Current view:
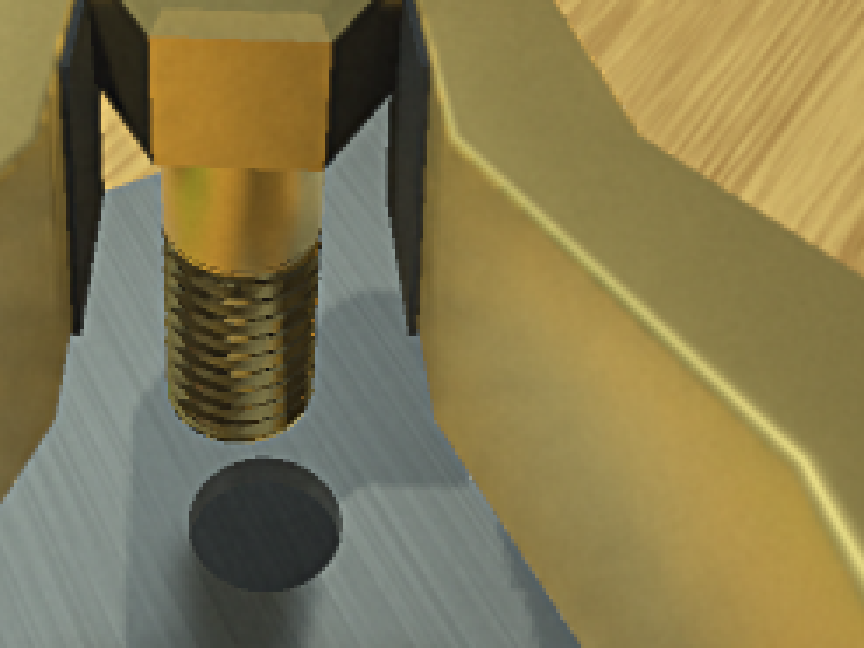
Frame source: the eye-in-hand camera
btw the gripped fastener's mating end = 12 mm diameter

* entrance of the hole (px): (265, 522)
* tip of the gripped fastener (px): (239, 387)
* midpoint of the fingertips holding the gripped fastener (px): (245, 78)
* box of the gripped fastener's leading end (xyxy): [167, 333, 311, 445]
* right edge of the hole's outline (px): (342, 523)
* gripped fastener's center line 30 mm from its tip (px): (243, 101)
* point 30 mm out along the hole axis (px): (270, 287)
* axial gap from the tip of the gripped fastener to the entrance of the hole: 13 mm
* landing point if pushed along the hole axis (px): (239, 483)

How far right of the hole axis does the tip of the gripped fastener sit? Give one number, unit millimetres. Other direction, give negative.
-2

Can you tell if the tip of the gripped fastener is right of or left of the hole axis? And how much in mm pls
left, 2 mm

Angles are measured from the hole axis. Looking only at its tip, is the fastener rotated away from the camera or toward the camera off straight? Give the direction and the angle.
Toward the camera, 3°

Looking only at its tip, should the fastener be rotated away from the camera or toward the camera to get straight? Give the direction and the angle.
Away from the camera, 3°

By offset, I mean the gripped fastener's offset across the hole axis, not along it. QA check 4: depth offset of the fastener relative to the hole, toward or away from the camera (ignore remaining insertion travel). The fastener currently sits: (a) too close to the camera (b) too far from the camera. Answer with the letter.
b

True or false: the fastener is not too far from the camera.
False
